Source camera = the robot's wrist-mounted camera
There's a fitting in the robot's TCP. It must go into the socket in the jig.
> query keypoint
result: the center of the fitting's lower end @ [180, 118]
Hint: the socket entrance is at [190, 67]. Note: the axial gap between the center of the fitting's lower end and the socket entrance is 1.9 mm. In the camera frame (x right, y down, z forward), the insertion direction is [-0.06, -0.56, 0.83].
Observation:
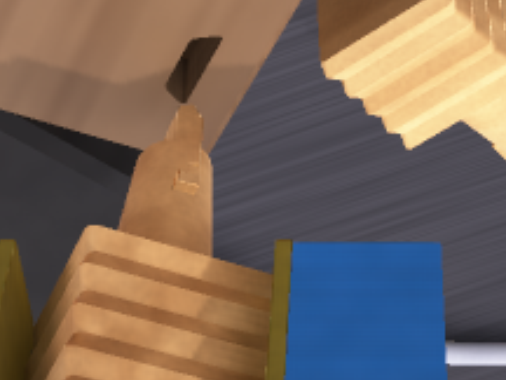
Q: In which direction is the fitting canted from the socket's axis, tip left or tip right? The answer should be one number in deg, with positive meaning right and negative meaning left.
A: 3

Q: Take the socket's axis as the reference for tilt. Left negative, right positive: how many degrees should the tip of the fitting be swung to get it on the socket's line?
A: -3°

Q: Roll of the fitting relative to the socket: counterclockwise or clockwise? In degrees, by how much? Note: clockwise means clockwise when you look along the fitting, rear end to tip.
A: counterclockwise, 2°

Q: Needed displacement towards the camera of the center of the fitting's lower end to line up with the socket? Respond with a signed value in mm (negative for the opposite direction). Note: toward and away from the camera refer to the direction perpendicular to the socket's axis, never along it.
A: 5.5

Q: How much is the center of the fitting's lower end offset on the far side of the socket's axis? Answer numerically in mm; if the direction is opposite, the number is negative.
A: 5.5

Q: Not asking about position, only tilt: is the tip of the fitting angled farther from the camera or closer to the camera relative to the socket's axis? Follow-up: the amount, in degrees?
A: closer, 1°
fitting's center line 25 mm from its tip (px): [153, 323]
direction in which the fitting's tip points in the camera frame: [-0.01, -0.57, 0.82]
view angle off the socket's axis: 43°
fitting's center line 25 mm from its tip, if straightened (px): [167, 320]
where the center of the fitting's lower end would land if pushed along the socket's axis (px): [181, 105]
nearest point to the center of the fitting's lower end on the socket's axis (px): [189, 80]
